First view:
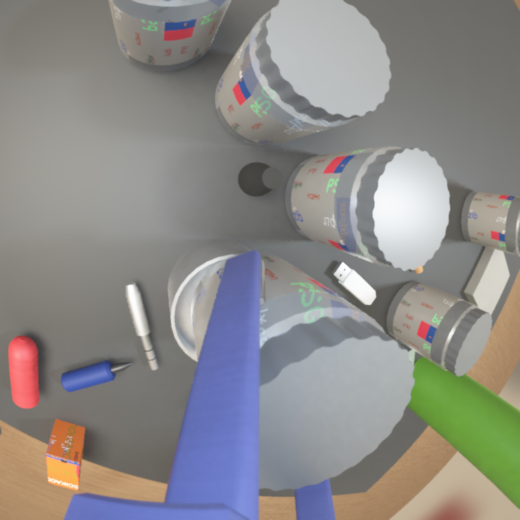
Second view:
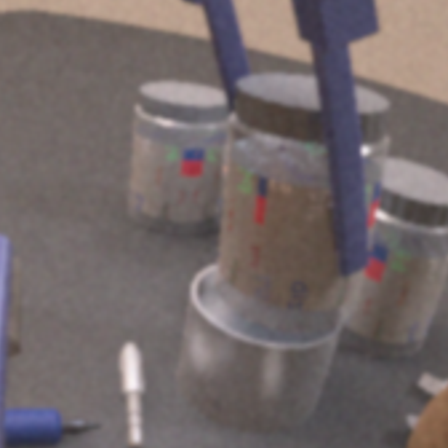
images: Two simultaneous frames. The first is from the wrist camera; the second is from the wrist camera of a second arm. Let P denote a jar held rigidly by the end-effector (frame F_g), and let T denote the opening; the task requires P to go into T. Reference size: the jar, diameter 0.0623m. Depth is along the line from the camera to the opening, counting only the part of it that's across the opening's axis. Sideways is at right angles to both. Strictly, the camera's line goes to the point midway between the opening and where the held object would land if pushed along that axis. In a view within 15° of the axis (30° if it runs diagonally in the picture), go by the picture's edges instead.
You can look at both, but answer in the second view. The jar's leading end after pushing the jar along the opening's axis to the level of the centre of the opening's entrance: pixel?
(285, 297)
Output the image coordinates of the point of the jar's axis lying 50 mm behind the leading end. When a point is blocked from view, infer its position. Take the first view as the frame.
(284, 361)
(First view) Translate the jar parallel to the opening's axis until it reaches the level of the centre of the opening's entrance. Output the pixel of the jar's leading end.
(249, 308)
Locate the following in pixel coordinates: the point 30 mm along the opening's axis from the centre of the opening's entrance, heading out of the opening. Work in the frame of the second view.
(282, 236)
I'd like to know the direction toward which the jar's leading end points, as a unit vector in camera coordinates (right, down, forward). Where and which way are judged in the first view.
[-0.29, -0.25, 0.93]
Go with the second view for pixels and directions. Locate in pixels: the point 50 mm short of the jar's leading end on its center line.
(303, 183)
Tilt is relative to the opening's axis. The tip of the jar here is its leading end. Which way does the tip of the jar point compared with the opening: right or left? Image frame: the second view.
Right
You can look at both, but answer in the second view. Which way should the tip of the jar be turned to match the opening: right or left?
Left
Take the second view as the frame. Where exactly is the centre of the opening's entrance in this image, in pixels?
(268, 300)
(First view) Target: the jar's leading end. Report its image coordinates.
(250, 309)
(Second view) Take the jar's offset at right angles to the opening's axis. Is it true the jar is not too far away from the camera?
No
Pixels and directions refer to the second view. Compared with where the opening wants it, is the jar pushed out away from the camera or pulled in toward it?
Pushed out
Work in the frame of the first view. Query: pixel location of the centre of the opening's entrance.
(234, 316)
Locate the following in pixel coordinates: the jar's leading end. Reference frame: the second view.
(286, 293)
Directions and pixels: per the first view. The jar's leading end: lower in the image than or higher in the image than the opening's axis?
Higher
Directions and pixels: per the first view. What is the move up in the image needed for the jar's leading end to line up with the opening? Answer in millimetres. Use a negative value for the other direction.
-4
